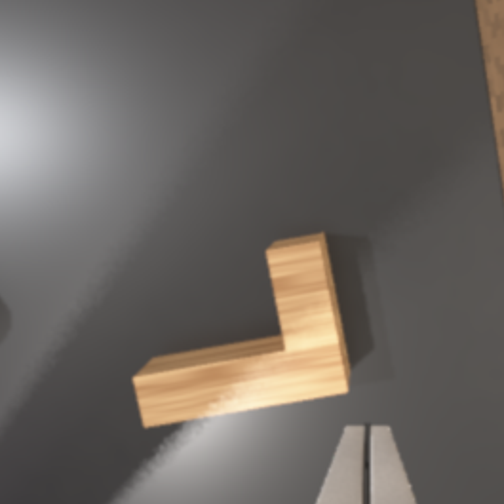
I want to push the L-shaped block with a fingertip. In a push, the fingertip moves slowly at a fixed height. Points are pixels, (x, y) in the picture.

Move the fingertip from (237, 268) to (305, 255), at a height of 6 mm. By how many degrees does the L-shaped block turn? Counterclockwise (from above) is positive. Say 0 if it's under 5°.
-19
